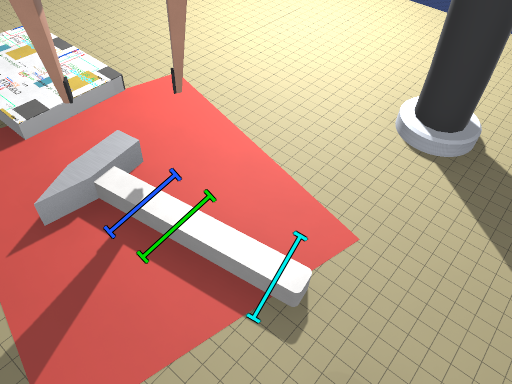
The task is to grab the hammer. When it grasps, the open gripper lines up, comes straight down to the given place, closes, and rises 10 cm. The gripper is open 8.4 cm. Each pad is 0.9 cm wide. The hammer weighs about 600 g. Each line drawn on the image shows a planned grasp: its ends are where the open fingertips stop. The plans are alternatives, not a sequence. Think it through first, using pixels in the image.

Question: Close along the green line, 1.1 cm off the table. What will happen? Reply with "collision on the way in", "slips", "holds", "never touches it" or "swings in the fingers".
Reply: Open fingertips: (142, 257) and (210, 195)
Way in: clear.
The fingers overlap it by 1.0 cm from their tips.
Width at the pads: 2.5 cm
Once gripped, the pads press on it head-on.
Weight: about 600 g
Center of mass: (107, 177), 8.8 cm horizontally from the middle of where it's gripped
That's more twist than the pads can resist.
Answer: swings in the fingers

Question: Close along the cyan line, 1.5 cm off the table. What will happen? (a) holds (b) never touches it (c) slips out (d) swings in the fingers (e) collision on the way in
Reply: Open fingertips: (253, 318) and (300, 236)
Way in: clear.
The fingers overlap it by 0.6 cm from their tips.
Width at the pads: 2.5 cm
Once gripped, the pads press on it about 5° from head-on.
Weight: about 600 g
Center of mass: (107, 177), 18.5 cm horizontally from the middle of where it's gripped
That's more twist than the pads can resist.
Answer: d
